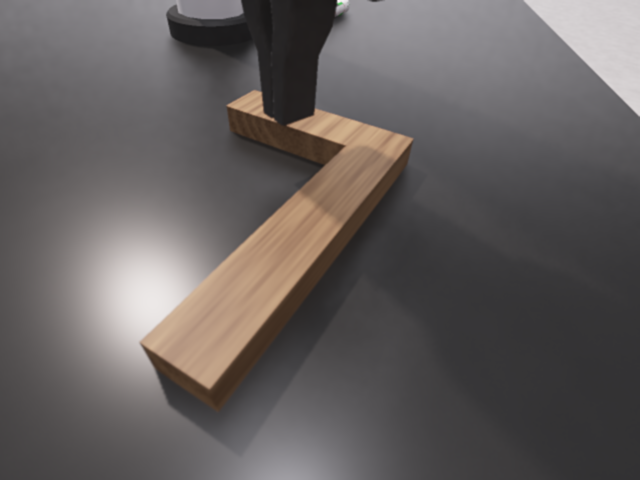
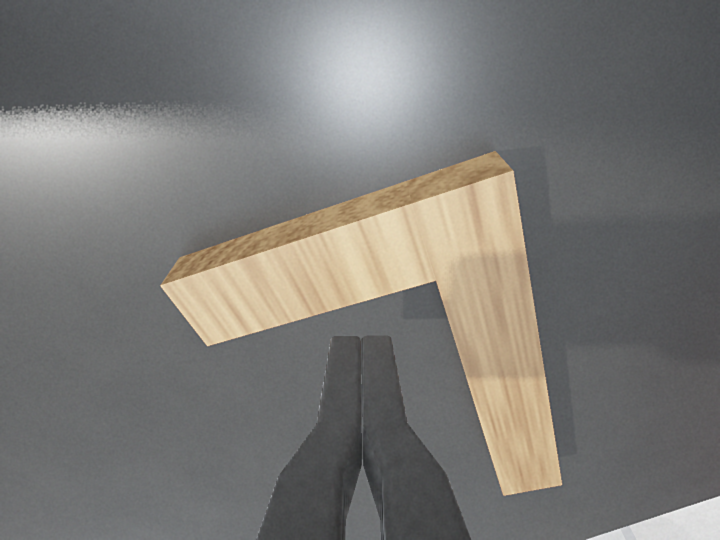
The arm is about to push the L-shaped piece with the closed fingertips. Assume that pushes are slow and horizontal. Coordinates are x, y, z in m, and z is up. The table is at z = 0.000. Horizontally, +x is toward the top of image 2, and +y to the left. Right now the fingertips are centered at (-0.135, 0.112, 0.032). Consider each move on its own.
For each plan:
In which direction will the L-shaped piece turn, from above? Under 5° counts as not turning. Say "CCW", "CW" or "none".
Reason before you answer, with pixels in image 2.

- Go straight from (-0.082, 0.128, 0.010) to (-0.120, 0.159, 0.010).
Center of mass: (441, 336)
Path: (305, 176) to (224, 283)
Looking along the push, its line passes 0.077 m right of the center of mass.
Pushing on the right turns it counterclockwise.
Answer: CCW

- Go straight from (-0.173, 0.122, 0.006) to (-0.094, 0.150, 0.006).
Center of mass: (441, 336)
Path: (338, 379) to (241, 210)
Looking along the push, its line passes 0.047 m left of the center of mass.
Pushing on the left turns it clockwise.
Answer: CW

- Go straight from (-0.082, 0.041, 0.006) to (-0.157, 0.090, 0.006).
Center of mass: (441, 336)
Path: (596, 171) to (416, 351)
Looking along the push, its line passes 0.001 m right of the center of mass.
The fingertip meets that side 37° from head-on, so it slides along it, and the force ends up right of the center of mass.
That turns it counterclockwise.
Answer: CCW
